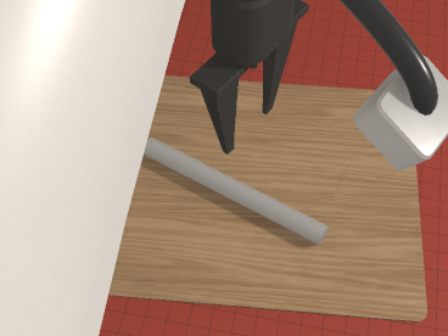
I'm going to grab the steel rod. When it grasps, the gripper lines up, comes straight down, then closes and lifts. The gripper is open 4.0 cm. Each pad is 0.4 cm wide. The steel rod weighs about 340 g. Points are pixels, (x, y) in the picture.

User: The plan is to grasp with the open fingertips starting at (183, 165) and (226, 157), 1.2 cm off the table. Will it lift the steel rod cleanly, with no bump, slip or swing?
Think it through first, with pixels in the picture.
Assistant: Way in: a finger hits the steel rod at (182, 161).
Answer: No
